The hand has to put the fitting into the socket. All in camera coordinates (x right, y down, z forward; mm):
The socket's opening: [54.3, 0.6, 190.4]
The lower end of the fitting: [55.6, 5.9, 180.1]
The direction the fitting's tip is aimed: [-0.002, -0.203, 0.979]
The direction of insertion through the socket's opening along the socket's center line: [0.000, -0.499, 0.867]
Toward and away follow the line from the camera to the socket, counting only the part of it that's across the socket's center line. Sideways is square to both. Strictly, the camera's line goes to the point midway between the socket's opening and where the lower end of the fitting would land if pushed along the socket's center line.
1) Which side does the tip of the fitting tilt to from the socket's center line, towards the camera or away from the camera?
away
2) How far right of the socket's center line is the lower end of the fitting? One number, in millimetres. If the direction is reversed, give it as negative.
+1.3
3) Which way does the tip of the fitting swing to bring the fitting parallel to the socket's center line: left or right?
right
